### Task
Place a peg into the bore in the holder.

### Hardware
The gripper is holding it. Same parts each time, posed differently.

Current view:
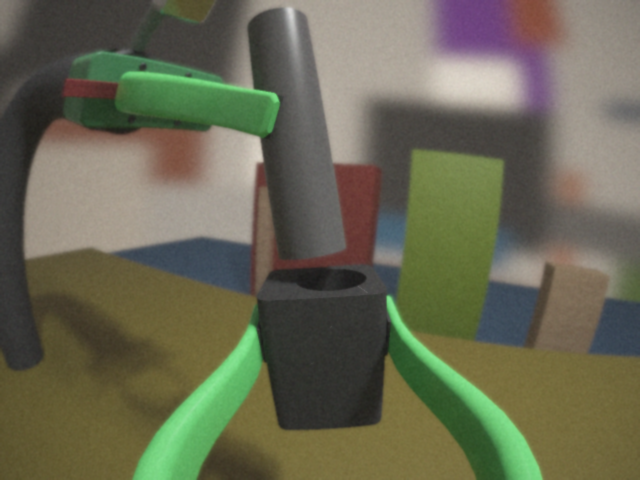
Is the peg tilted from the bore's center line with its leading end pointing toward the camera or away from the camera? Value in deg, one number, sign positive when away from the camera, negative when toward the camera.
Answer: -4

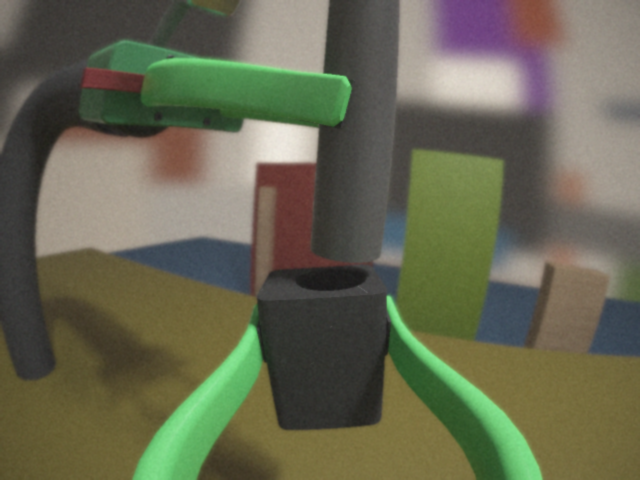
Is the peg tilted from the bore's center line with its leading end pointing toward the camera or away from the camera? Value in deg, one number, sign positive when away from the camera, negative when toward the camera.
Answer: 5

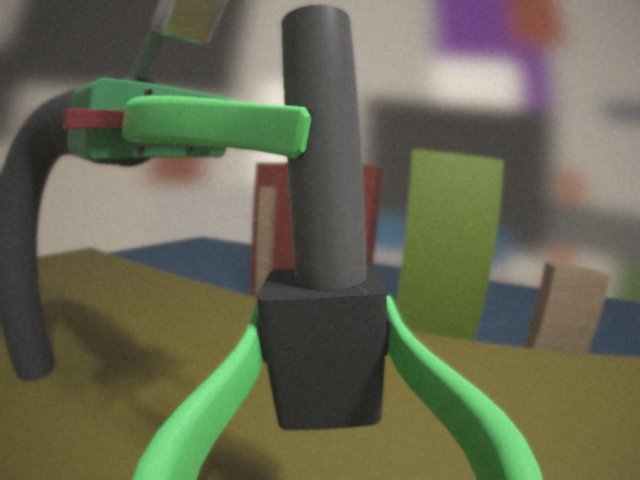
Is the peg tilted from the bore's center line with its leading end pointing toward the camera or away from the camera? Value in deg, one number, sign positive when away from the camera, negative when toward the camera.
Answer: 0

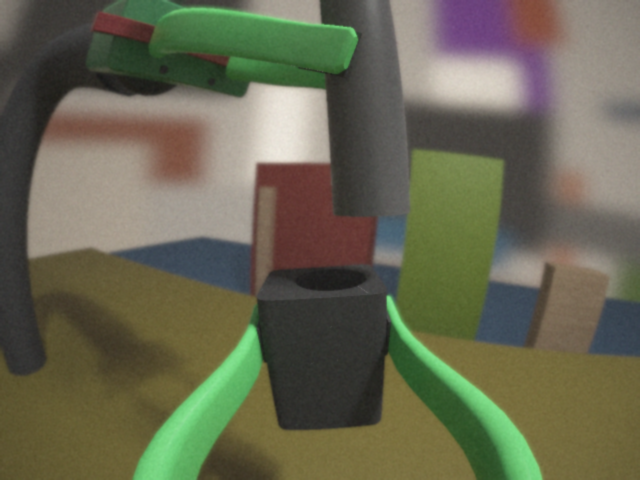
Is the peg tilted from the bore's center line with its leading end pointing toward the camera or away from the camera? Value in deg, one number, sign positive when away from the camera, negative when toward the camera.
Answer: 0

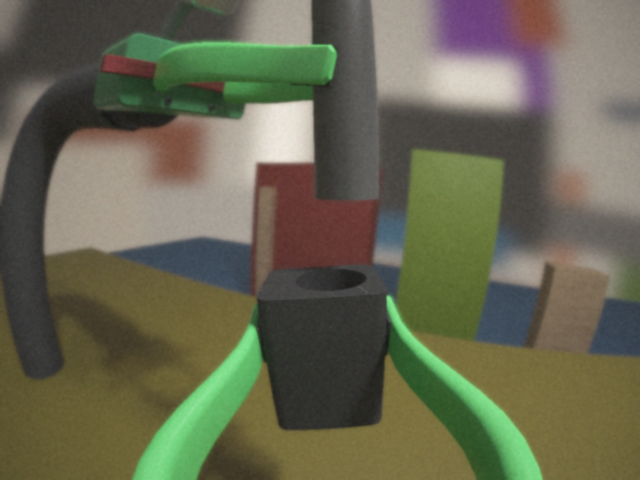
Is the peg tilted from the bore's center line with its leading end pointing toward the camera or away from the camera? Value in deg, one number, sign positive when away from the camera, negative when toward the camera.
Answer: 2

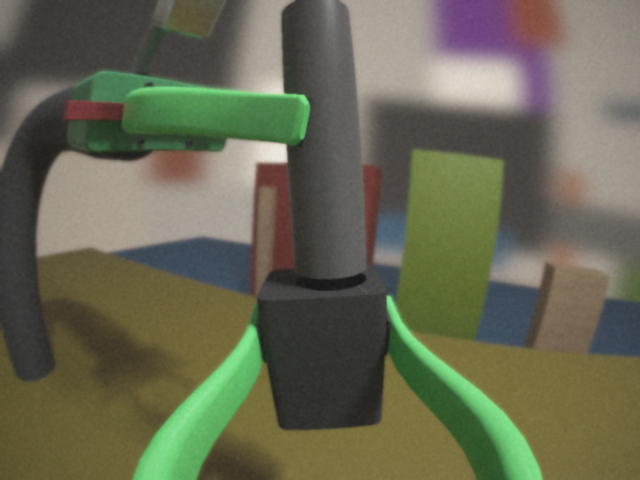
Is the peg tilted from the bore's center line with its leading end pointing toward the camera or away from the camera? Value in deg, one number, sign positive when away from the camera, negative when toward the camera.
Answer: 0

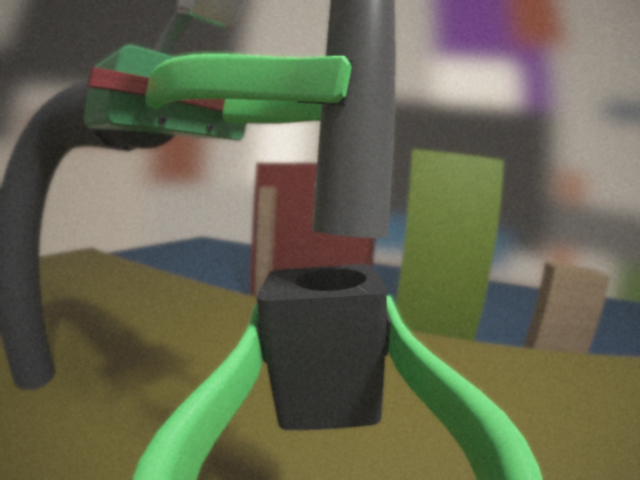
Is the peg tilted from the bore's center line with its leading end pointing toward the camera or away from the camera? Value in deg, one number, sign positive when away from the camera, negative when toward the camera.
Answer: -4

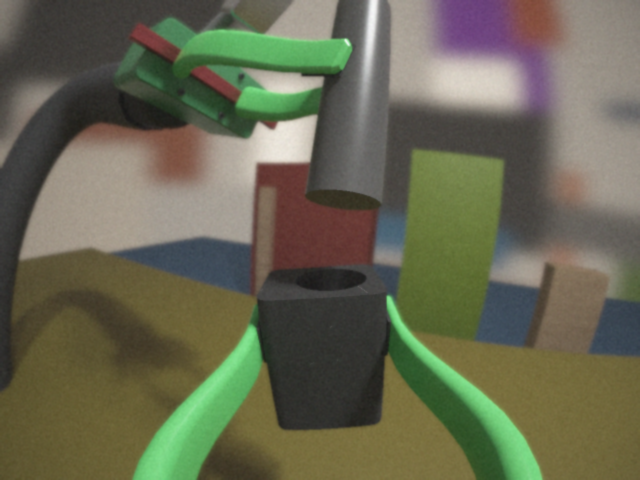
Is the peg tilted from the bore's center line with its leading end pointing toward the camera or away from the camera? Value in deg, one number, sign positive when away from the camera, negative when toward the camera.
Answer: -17
